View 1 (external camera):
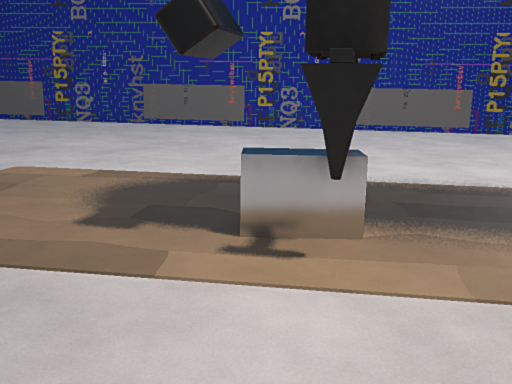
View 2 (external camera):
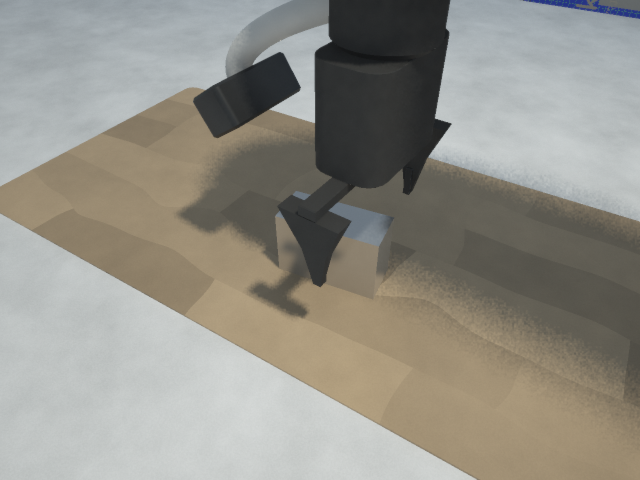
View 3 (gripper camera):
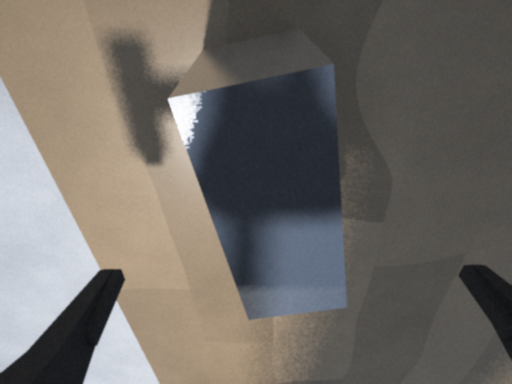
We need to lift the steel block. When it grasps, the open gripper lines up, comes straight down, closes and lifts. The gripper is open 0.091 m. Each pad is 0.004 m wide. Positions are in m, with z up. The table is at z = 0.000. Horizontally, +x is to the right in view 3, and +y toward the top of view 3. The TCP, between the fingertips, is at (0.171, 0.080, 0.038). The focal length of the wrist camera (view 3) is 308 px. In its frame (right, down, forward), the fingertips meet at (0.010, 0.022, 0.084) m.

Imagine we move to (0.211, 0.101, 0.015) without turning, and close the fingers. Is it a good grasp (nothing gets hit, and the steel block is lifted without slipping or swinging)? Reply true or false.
false

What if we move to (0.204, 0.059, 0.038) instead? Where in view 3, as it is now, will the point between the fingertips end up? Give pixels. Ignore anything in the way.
(393, 317)

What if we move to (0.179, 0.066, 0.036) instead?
(315, 298)
